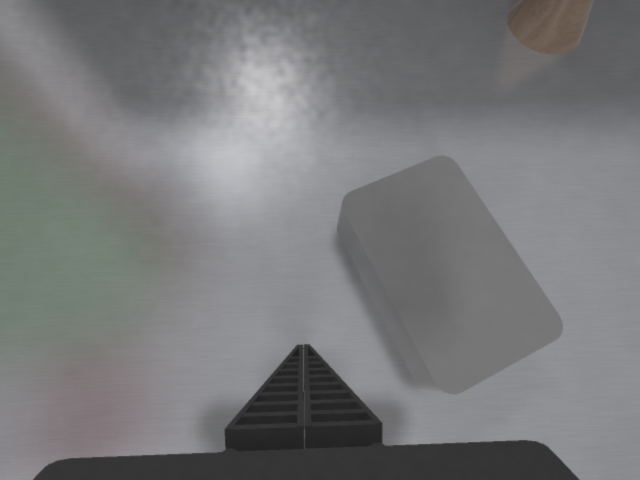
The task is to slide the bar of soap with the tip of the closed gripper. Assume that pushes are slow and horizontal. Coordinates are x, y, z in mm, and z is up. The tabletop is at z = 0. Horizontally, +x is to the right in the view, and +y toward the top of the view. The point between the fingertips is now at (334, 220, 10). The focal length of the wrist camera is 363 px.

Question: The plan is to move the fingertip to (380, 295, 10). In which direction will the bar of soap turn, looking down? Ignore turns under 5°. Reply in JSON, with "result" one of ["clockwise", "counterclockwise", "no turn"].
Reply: {"result": "clockwise"}

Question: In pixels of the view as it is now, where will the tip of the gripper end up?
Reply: (400, 196)

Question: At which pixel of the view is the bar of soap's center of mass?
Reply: (436, 269)

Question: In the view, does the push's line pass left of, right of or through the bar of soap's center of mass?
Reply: Left of it

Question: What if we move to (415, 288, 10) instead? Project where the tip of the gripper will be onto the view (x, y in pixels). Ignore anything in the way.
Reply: (472, 210)
